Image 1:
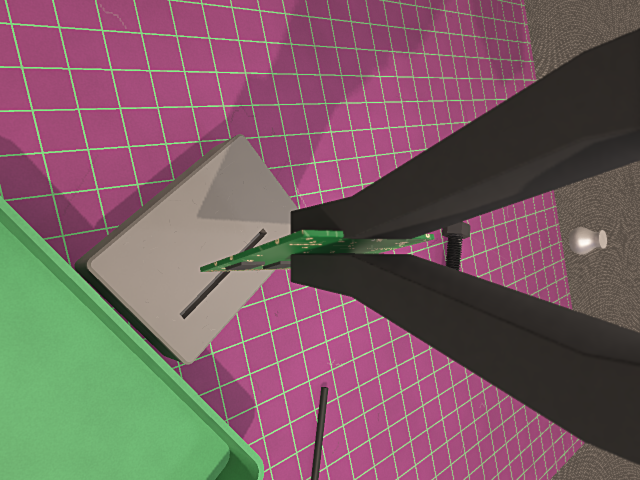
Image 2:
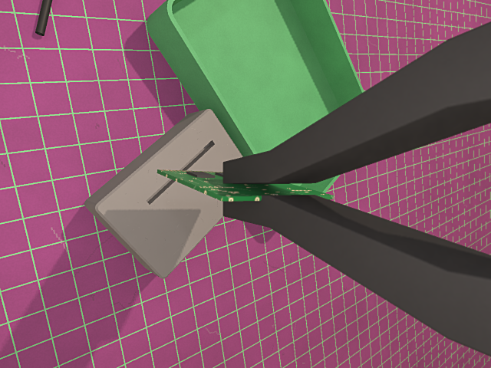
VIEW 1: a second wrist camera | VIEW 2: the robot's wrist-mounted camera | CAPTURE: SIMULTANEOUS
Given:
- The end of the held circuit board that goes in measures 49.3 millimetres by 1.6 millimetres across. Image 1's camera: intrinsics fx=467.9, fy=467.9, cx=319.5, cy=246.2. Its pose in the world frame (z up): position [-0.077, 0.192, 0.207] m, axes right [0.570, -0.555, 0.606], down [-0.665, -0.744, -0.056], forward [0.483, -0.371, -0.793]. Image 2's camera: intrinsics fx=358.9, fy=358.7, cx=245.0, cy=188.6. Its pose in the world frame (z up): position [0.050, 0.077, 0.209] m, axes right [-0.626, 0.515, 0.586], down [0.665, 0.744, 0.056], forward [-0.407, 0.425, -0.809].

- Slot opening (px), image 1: (226, 270)
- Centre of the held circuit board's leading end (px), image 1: (264, 267)
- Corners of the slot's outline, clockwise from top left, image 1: (263, 227), (267, 233), (184, 319), (179, 314)
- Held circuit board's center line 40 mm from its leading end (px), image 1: (336, 247)
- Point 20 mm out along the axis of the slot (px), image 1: (250, 270)
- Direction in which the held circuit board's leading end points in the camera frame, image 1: [-0.62, 0.19, 0.76]
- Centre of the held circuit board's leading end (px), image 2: (207, 172)
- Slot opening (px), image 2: (182, 170)
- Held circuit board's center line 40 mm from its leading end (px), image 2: (255, 188)
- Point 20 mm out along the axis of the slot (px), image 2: (200, 171)
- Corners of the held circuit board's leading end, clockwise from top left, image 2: (158, 169), (249, 172), (249, 175), (158, 173)
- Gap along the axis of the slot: 28.6 mm
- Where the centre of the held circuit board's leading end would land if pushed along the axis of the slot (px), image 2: (180, 171)
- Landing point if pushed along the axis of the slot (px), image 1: (228, 269)

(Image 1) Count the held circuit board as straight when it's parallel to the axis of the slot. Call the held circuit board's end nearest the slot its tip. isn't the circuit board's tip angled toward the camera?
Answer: yes

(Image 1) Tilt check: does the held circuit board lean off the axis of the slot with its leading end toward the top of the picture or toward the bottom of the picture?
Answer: Down

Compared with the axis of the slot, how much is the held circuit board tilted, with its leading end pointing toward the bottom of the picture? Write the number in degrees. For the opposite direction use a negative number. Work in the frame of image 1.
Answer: 8

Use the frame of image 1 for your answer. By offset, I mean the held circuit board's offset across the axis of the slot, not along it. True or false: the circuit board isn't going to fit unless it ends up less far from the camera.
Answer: True

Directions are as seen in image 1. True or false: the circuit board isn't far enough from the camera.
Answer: False

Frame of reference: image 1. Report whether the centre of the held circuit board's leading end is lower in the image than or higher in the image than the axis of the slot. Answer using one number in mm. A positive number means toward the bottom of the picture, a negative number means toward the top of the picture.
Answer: -0.6

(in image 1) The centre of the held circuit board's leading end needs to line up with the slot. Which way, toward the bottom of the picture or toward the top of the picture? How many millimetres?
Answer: Down, 0.6 mm

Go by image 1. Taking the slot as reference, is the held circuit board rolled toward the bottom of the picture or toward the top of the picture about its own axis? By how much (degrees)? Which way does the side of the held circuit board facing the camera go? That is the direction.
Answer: Up, 42°
